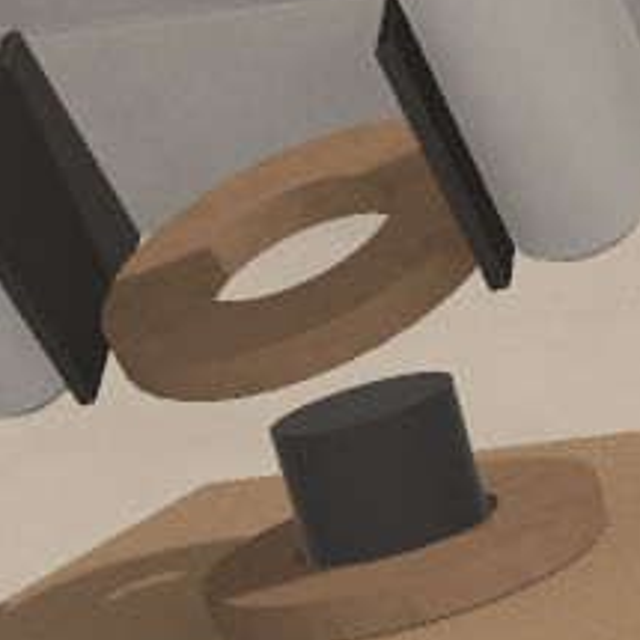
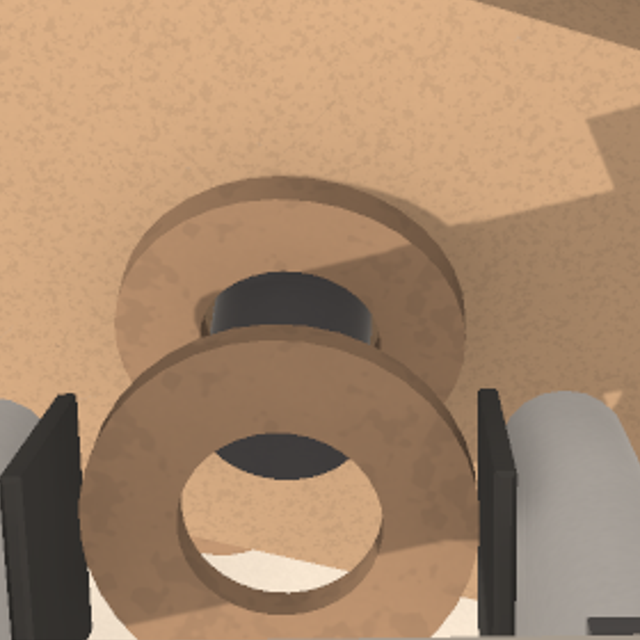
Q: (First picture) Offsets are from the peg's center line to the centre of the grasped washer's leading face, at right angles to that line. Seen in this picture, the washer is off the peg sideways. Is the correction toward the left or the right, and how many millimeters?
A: Toward the right, 1 mm
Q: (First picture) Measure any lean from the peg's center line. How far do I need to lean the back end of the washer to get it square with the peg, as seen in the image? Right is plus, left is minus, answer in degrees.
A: 8°
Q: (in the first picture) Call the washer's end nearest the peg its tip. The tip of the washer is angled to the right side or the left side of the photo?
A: It is angled to the right side.
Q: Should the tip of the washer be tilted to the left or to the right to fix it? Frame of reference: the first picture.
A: The tip should be tilted to the left.
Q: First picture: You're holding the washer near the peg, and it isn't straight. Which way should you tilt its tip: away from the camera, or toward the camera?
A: toward
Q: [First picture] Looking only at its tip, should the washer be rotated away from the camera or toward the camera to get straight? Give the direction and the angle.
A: Toward the camera, 17°
